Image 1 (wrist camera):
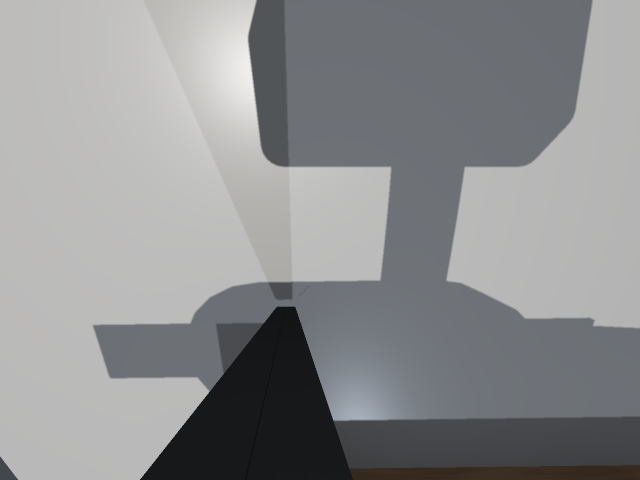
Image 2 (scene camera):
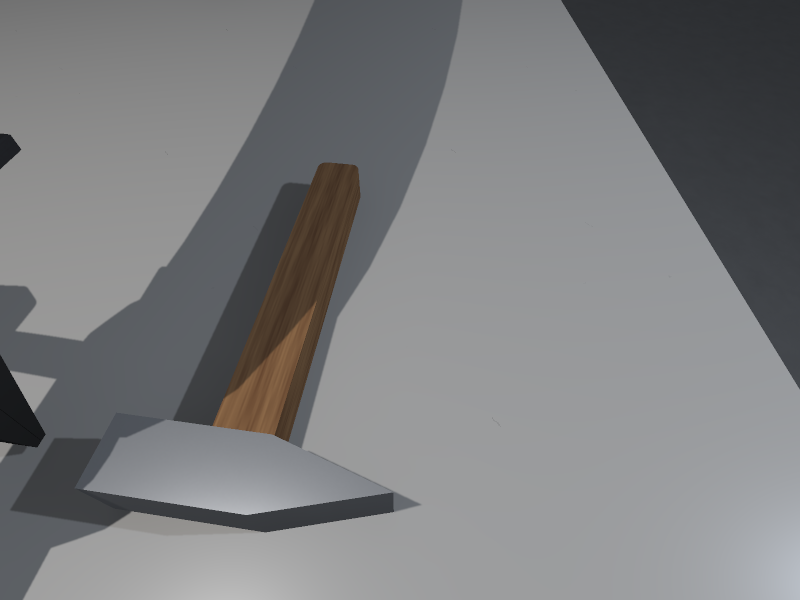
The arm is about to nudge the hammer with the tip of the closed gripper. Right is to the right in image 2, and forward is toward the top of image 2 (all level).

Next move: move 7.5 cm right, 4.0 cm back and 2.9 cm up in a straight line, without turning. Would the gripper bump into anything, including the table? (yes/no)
yes
